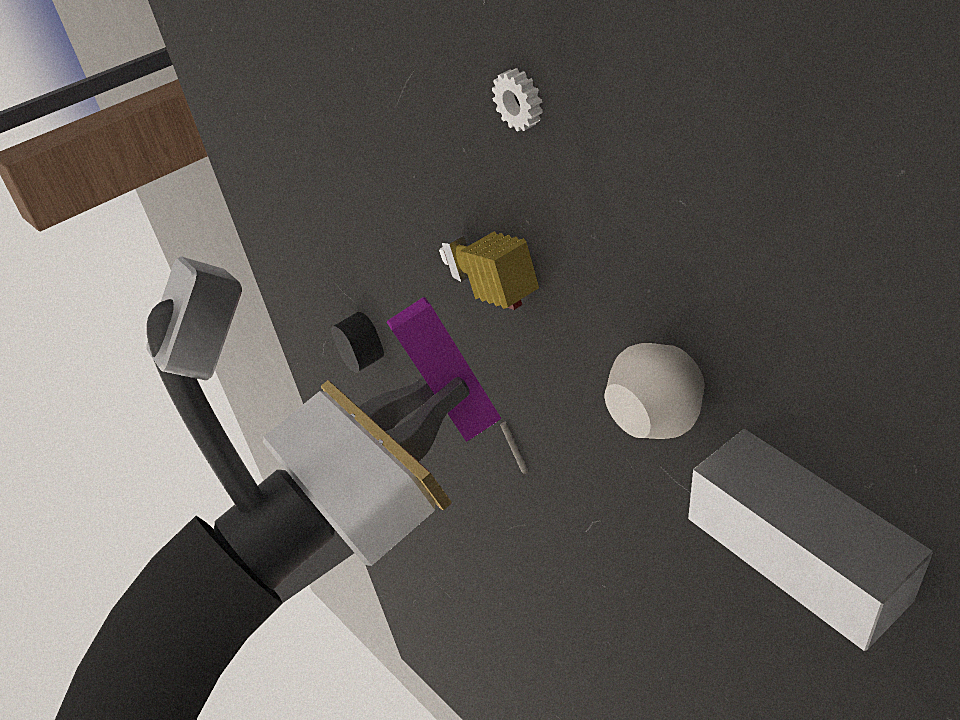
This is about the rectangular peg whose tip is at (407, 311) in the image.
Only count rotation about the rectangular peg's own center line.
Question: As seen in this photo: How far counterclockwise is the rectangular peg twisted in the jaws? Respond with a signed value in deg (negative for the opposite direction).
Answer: -11
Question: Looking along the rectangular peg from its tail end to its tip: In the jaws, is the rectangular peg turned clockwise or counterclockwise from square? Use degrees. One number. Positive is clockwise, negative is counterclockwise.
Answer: -11
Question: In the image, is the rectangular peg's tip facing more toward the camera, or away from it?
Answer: Toward
